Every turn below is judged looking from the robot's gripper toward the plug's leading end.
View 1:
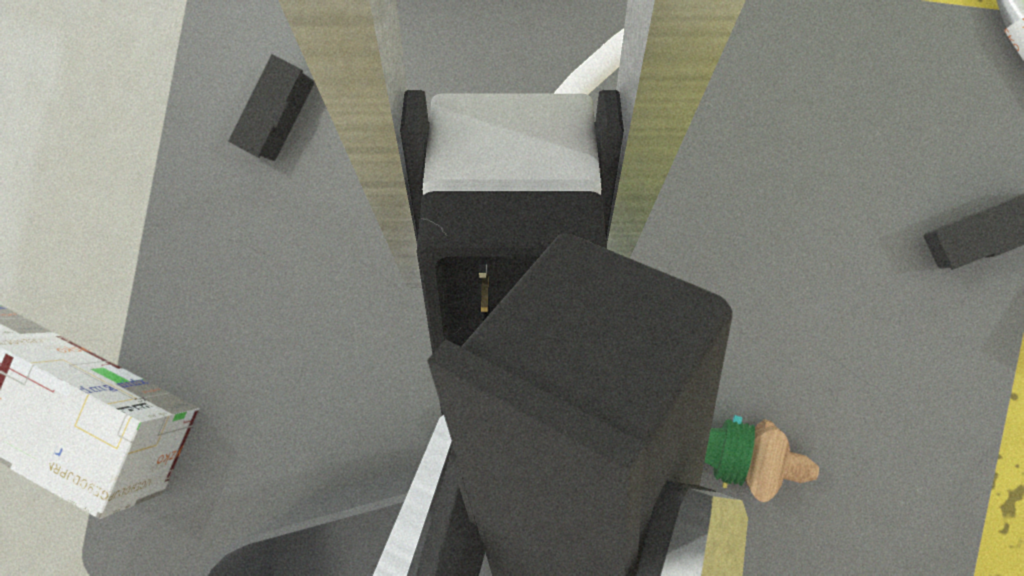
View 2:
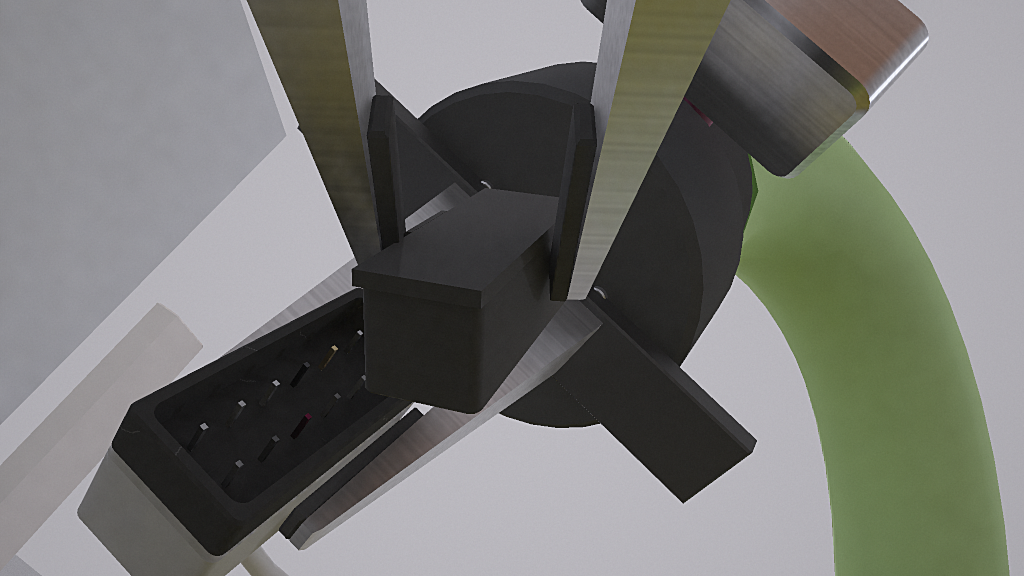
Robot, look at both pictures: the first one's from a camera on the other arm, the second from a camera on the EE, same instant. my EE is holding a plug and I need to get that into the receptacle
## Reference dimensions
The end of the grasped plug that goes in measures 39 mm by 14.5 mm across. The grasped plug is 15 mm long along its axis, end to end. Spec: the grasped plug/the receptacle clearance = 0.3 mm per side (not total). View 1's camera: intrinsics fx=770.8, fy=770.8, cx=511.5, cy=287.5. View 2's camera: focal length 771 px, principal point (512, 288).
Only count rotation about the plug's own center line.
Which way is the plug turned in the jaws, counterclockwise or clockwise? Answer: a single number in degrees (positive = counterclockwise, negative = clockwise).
-21
